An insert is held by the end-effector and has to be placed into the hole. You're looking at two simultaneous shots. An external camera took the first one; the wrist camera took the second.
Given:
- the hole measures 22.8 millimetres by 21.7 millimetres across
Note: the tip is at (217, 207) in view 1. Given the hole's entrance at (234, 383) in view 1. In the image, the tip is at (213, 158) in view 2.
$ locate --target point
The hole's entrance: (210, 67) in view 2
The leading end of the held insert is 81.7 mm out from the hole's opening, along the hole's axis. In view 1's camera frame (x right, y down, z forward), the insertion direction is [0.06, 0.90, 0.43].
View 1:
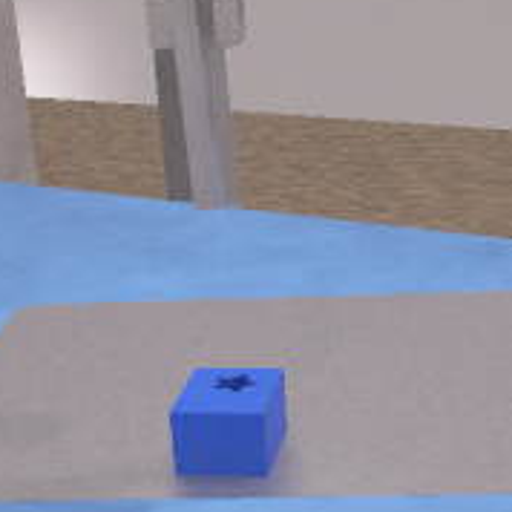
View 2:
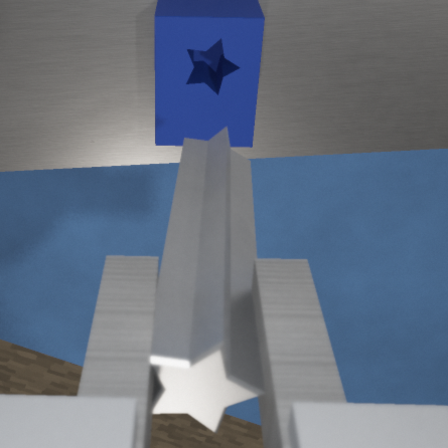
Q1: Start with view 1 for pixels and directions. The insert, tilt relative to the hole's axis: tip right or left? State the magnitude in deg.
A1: Right, 2°
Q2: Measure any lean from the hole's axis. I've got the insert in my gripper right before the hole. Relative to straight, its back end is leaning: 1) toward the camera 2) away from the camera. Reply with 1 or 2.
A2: 2
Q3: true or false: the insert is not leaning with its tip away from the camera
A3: true
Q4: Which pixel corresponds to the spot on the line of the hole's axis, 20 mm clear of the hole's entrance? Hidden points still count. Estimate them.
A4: (230, 341)
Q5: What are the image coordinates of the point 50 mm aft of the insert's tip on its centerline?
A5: (203, 88)
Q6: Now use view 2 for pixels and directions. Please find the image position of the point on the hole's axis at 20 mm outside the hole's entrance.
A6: (211, 84)
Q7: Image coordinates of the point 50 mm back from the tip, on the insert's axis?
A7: (208, 245)
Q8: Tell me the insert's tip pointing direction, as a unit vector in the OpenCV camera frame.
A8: [0.08, -0.54, 0.84]
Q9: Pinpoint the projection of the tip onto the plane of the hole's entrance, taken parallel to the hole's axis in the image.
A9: (207, 69)
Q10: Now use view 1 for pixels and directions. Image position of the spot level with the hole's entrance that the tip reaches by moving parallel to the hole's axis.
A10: (231, 383)
